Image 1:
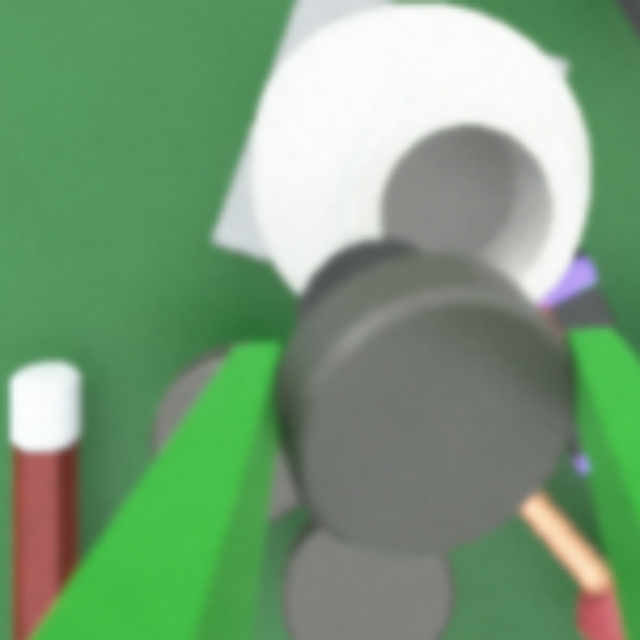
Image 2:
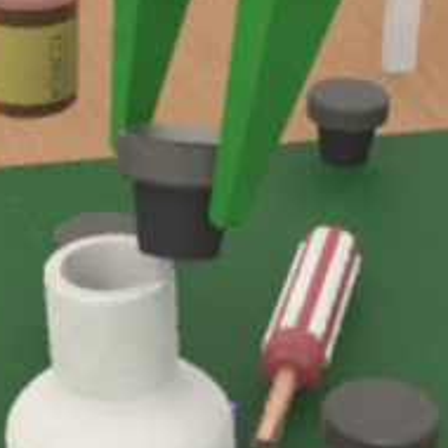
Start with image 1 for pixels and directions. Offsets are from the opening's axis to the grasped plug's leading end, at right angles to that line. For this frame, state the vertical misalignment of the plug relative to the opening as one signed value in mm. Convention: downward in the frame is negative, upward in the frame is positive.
-9.1 mm
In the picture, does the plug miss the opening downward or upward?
It misses downward in the picture.
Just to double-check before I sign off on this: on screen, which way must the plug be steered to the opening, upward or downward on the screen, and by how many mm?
Upward, 9.1 mm
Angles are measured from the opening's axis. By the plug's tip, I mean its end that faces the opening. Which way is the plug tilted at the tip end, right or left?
Left
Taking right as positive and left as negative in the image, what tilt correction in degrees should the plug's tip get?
11°
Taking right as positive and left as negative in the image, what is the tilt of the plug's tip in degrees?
-11°
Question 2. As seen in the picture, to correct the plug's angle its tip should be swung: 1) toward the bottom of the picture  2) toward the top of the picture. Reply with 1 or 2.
1
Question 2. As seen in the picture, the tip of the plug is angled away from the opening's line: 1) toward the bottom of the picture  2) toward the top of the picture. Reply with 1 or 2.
2
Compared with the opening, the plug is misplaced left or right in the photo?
Left
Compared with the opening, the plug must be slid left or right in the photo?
Right
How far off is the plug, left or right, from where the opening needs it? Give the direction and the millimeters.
10.9 mm left
